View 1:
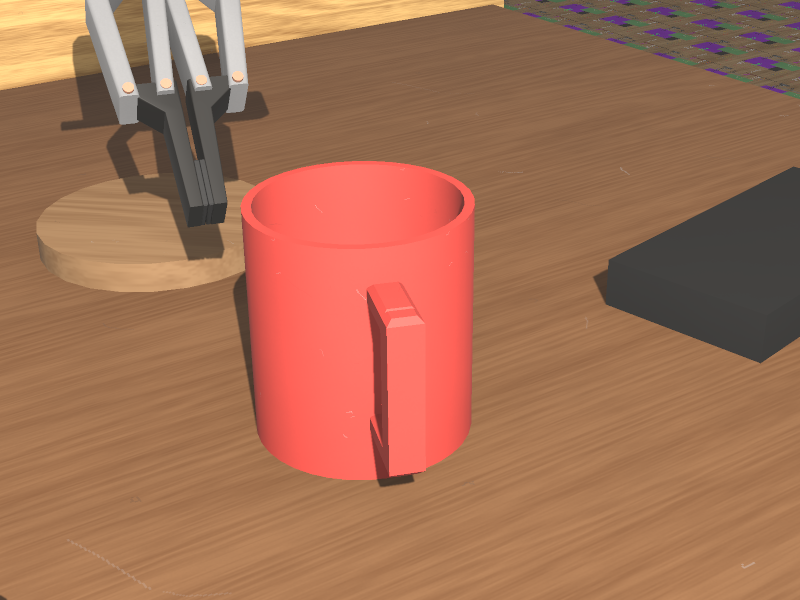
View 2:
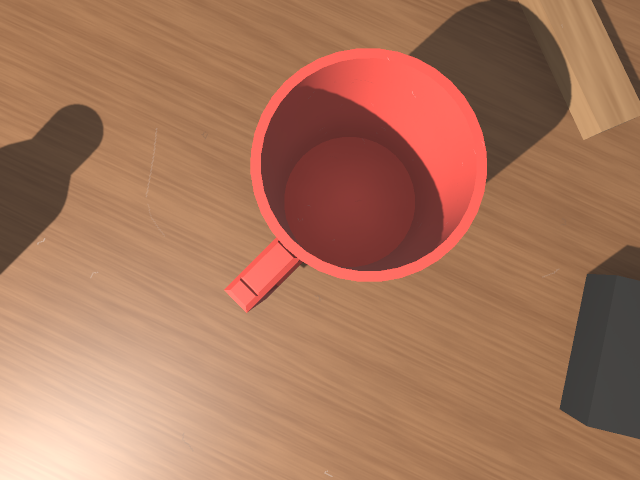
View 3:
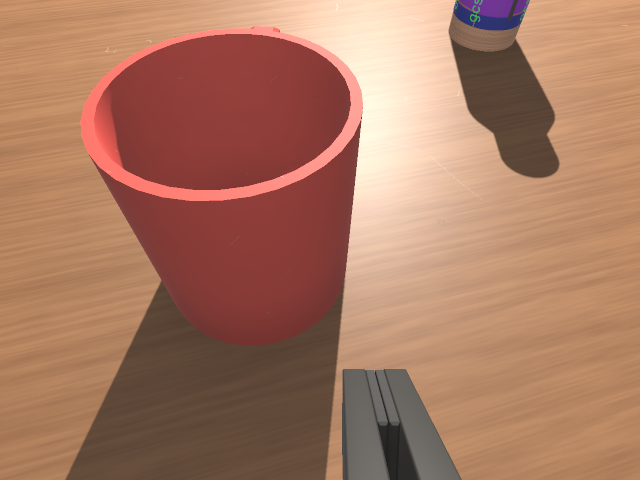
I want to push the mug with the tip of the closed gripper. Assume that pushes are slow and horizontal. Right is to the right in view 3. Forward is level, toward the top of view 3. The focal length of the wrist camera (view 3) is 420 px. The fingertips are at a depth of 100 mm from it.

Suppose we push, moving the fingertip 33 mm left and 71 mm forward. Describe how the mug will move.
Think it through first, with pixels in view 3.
The push goes from (373, 403) to (260, 187).
In view 3, it goes mostly up.
The center of mass is at (250, 198). Projected to the push's height, it's at (243, 160).
The push's line passes through the center of mass.
Pushing up, through the center of mass, slides it with almost no turn.
Answer: It slides along with almost no turn.
